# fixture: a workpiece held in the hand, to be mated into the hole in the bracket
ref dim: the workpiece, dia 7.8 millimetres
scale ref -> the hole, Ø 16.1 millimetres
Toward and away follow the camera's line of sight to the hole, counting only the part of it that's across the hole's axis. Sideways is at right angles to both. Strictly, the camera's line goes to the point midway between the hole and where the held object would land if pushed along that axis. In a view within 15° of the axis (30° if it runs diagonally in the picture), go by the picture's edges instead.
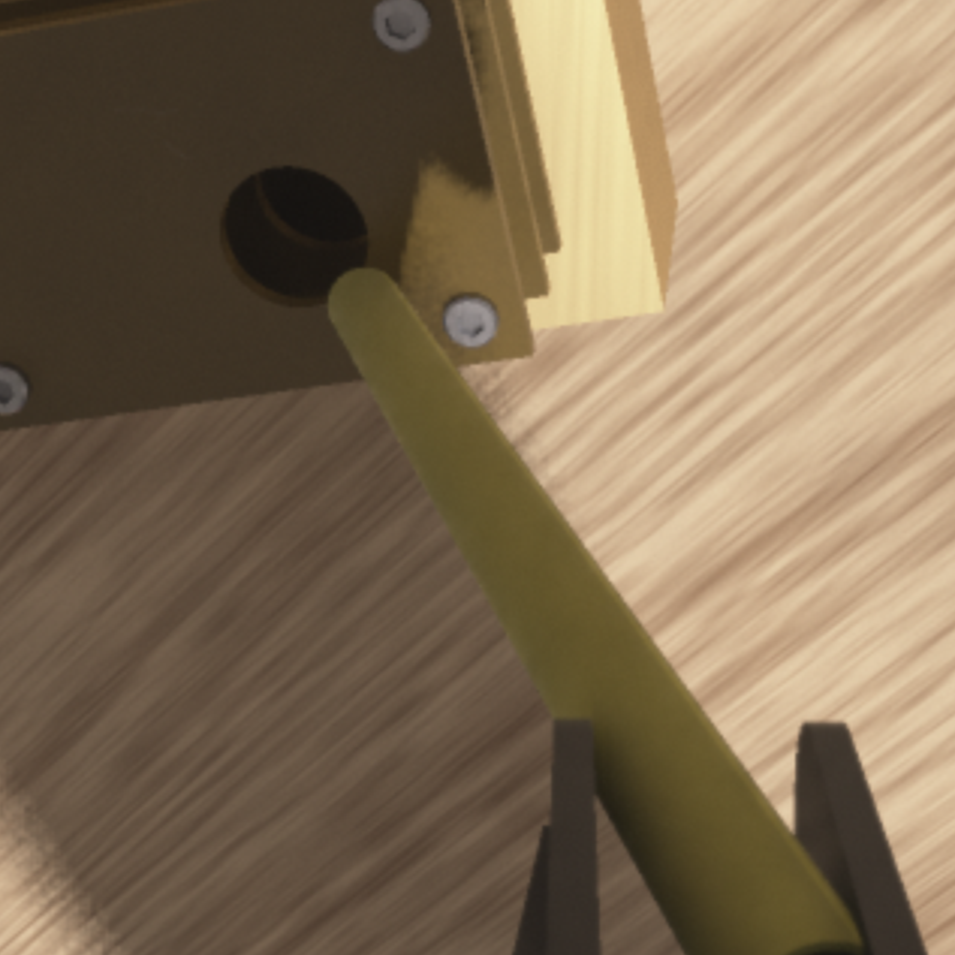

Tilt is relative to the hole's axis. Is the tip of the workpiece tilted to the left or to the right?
The tip is tilted to the left.
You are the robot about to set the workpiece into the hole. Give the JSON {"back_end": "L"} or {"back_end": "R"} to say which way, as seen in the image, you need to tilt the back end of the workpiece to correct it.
{"back_end": "L"}
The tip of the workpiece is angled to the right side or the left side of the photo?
It is angled to the left side.
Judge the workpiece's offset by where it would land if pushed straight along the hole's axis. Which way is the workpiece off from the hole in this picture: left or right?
right
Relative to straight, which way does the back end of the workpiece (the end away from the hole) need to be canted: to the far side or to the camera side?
Far side
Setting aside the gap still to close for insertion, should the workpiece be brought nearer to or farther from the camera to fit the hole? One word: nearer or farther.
nearer
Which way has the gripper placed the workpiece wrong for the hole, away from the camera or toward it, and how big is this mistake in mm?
Away from the camera, 0.9 mm.
